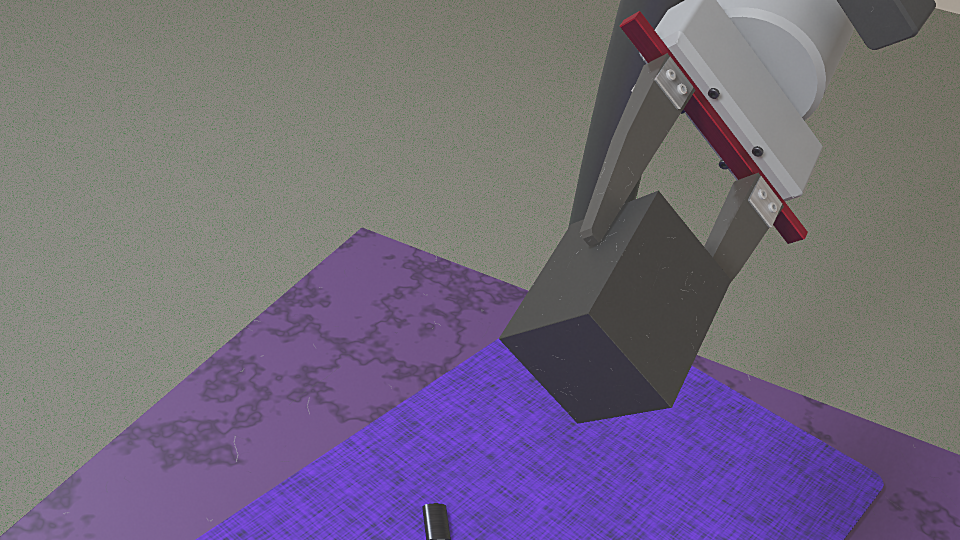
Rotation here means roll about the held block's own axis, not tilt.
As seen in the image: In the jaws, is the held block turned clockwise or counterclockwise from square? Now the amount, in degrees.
0.0°
